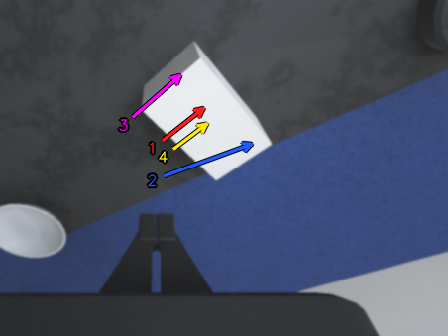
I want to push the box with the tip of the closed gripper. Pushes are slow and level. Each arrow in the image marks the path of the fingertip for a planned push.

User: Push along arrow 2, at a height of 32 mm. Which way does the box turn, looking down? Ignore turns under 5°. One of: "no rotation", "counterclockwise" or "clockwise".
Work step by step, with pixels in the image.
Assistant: The push goes from [164, 175] to [251, 144].
In the image, it goes mostly right.
The center of mass is at [205, 113]. Projected to the push's height, it's at [206, 118].
The push's line passes below the center of mass.
Pushing right, below the center of mass, turns it counterclockwise.
Answer: counterclockwise
